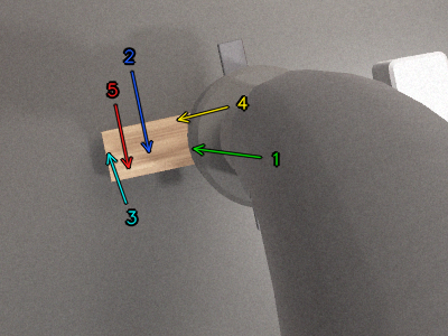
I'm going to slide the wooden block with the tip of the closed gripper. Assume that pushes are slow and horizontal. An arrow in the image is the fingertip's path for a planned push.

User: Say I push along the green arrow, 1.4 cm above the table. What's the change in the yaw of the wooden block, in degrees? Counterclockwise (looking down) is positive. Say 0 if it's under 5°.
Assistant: 0
